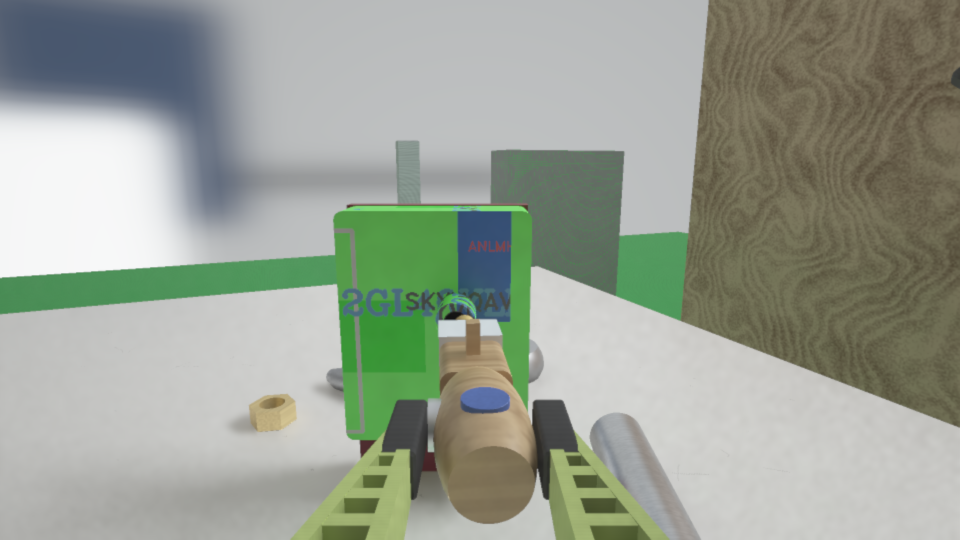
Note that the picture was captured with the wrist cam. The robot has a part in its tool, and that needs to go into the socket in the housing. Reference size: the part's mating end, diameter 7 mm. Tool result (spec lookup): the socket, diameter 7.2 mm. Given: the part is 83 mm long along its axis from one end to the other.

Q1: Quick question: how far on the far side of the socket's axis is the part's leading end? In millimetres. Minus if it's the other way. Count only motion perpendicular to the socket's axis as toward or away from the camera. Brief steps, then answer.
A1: Tip at (464, 325), socket at (455, 322)
Gap along the axis ≈ 2.9 mm
Pushed straight in, it lands at (464, 322)
Its miss has a component of 1.4 px towards the camera
Scale that way ≈ 2.89 px/mm
Offset = 1.4 / 2.89 = 0.5 mm
So: -0.5
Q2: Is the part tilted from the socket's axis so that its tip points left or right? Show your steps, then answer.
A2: Tip at (464, 325)
50 mm back along its center line: (476, 394)
If it were straight, that would be at (457, 394)
The difference has a component of 18.2 px right
At about 4.39 px/mm, that's 18.2 / 4.39 = 4.1 mm
Its back end leans asin(4.1 / 50) = 5° that way, so its tip points left
So: left
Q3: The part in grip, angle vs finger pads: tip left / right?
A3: left
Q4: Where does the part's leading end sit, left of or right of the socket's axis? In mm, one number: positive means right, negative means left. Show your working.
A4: Tip at (464, 325), socket at (455, 322)
Gap along the axis ≈ 2.9 mm
Pushed straight in, it lands at (464, 322)
Its miss has a component of 9.2 px right
Scale that way ≈ 3.03 px/mm
Offset = 9.2 / 3.03 = 3.0 mm
So: +3.0
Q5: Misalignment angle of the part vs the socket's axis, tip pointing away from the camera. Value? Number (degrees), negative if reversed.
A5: +1
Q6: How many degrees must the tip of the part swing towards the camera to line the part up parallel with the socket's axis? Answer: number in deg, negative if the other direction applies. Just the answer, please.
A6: +1
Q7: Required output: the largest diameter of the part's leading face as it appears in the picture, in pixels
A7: 21 px
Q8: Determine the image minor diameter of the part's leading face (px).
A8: 20 px
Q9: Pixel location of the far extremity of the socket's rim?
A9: (454, 332)
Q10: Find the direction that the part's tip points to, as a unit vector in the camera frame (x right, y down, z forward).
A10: [-0.08, -0.21, 0.97]
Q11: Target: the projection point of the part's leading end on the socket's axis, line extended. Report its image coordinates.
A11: (455, 325)
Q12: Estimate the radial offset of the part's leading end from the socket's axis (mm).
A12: 3.1 mm
